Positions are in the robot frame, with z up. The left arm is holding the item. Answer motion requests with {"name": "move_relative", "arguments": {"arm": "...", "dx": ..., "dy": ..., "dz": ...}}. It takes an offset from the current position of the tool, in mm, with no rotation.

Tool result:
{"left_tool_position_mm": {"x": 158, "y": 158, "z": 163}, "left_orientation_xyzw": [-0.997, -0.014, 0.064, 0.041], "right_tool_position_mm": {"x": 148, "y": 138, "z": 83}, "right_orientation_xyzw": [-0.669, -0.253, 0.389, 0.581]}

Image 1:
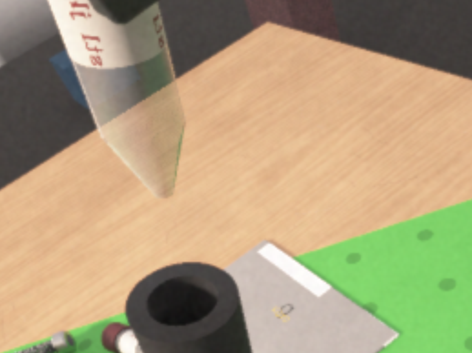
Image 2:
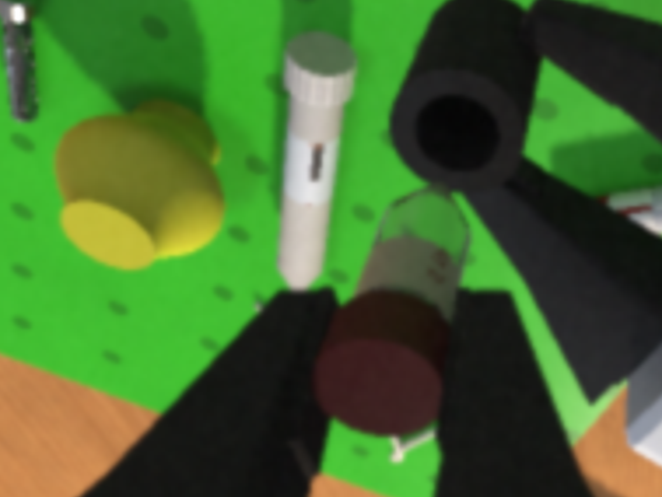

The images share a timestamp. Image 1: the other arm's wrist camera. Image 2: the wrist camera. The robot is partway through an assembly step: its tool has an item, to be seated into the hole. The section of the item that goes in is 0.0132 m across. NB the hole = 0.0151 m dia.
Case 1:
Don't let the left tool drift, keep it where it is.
{"name": "move_relative", "arguments": {"arm": "left", "dx": 0, "dy": 0, "dz": 0}}
